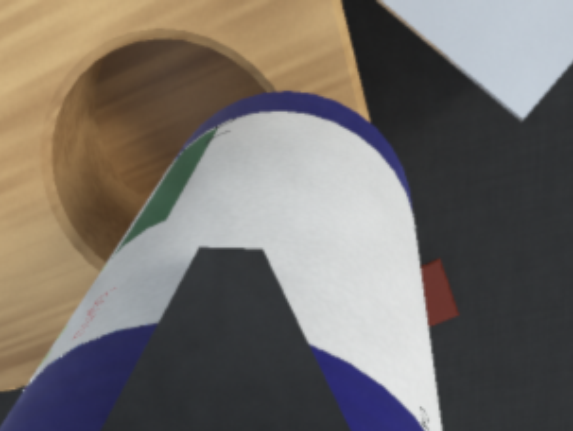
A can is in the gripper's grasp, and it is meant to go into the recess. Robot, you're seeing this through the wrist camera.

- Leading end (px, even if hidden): x=285, y=224
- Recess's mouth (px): x=172, y=183
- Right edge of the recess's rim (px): x=292, y=203
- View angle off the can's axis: 23°
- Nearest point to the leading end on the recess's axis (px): x=162, y=216
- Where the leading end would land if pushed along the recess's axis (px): x=284, y=191
